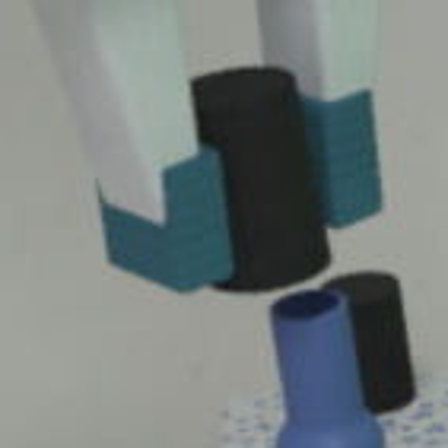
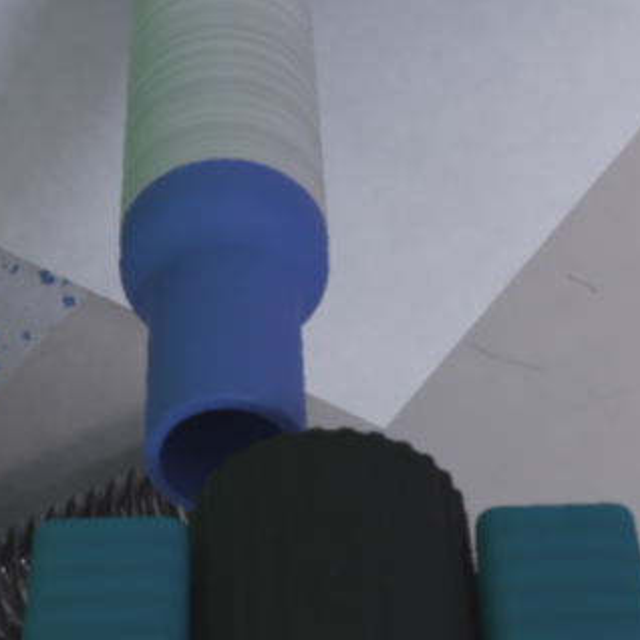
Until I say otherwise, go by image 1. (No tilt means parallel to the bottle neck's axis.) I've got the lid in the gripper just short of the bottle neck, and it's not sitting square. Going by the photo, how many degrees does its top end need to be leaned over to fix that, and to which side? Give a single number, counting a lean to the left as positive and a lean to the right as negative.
-2°
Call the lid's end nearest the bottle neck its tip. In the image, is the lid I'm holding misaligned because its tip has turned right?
Yes
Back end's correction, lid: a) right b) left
a
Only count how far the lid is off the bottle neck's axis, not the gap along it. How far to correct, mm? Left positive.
-4 mm
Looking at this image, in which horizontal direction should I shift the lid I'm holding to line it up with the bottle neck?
To the right.
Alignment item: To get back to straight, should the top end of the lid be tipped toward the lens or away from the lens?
The top end should be tipped 3° toward the lens.
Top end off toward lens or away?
away
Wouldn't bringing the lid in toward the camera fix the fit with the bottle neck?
No
